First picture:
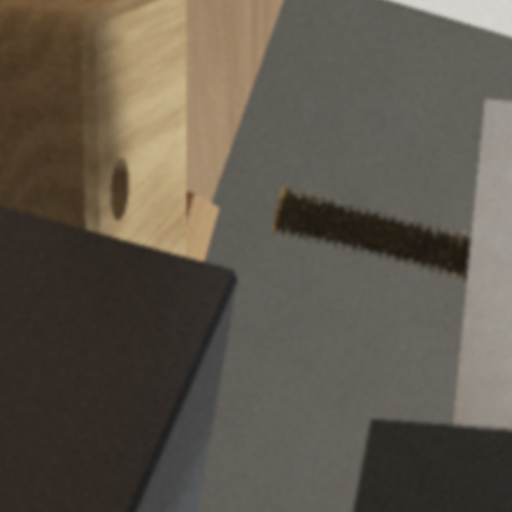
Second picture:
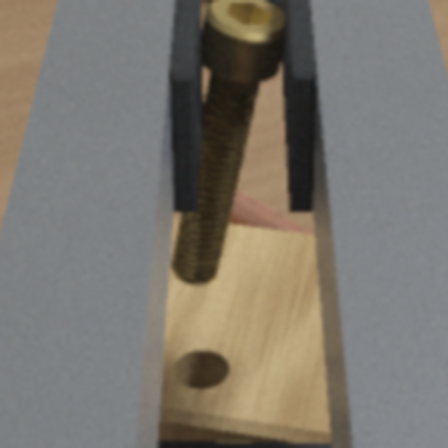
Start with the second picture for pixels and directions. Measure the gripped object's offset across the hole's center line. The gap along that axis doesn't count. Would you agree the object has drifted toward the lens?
Yes
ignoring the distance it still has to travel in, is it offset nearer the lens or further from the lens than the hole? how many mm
nearer the lens, 3 mm
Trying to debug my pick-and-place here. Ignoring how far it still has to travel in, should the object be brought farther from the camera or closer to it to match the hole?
Farther
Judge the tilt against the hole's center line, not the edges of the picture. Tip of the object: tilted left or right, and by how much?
Left by 11°
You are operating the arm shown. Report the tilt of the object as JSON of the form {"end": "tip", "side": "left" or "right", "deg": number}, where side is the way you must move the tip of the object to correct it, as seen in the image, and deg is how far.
{"end": "tip", "side": "right", "deg": 11}
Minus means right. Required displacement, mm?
-1 mm
